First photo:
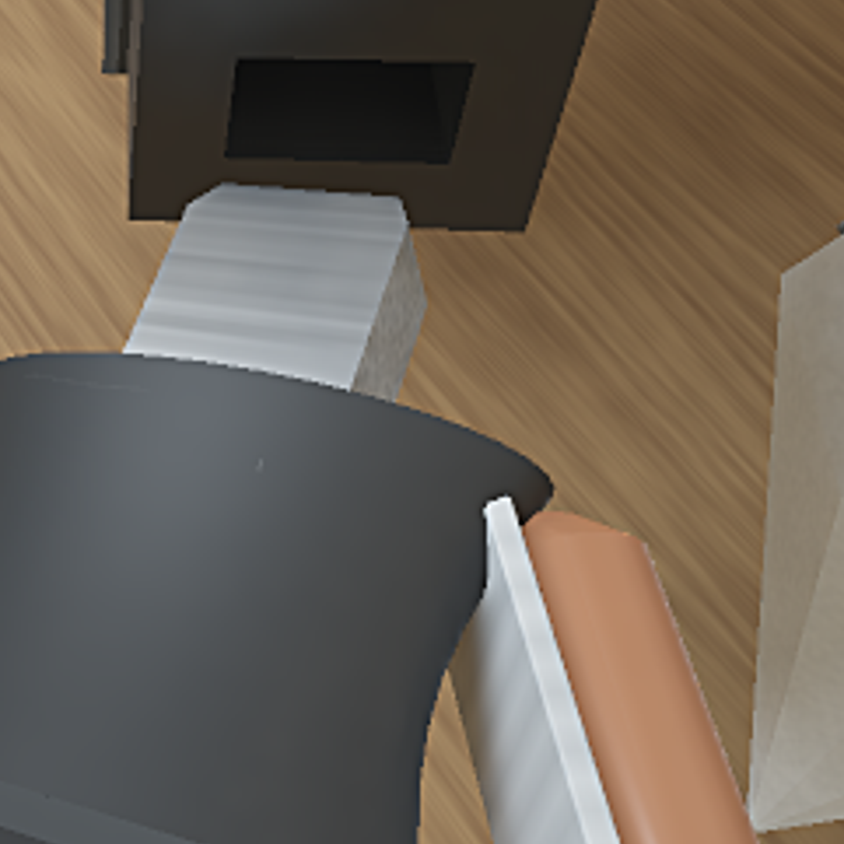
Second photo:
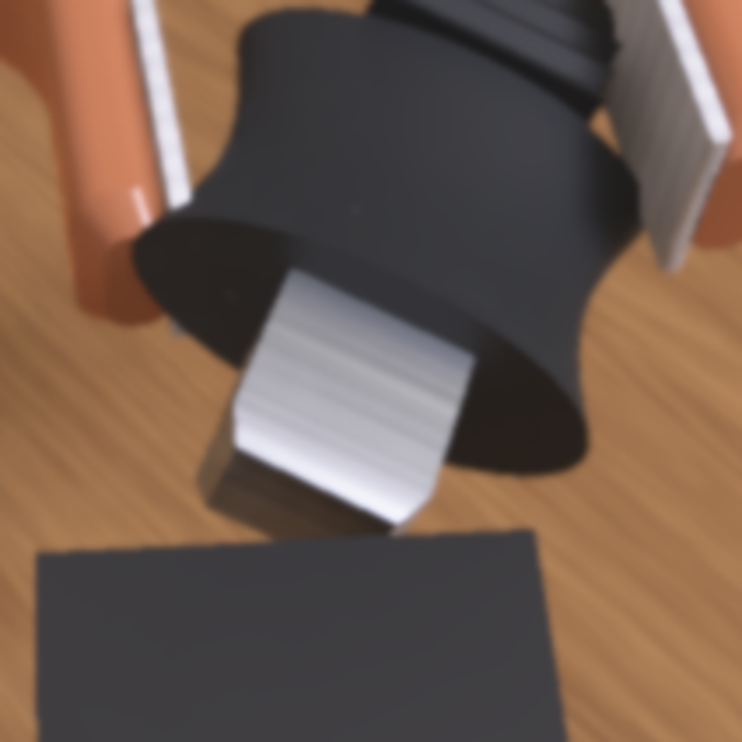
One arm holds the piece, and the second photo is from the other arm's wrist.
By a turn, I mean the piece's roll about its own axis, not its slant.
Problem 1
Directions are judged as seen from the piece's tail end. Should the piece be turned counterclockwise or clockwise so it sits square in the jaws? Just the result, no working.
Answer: Clockwise
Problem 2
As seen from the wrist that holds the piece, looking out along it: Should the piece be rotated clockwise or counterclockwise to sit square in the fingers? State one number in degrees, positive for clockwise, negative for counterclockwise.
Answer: 21
